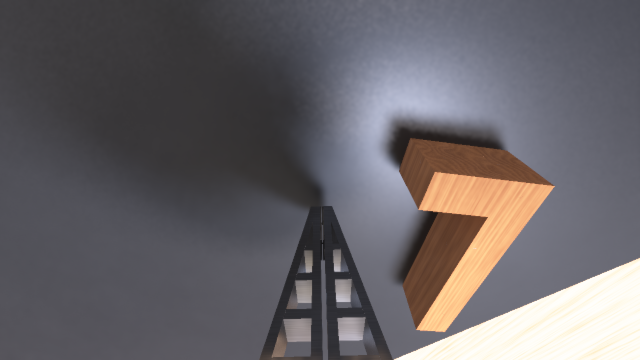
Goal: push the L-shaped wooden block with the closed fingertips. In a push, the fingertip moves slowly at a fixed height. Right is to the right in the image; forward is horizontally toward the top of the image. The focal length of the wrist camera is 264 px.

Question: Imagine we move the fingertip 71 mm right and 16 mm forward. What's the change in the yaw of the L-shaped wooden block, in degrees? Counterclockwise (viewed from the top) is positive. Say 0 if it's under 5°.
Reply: -23

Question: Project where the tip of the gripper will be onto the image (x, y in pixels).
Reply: (493, 185)

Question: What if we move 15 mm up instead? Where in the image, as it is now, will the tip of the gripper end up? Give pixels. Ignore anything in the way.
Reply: (322, 242)

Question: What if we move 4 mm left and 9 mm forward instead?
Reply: (311, 200)
